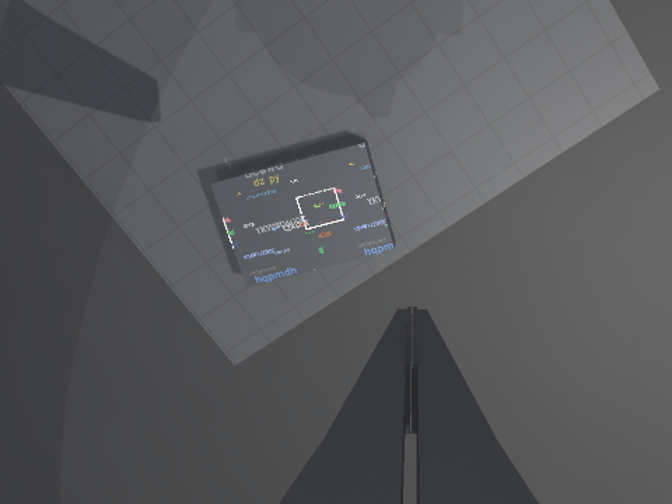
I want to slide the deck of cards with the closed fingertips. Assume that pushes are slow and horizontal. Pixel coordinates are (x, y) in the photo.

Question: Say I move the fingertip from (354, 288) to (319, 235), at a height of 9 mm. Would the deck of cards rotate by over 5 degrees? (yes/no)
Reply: no
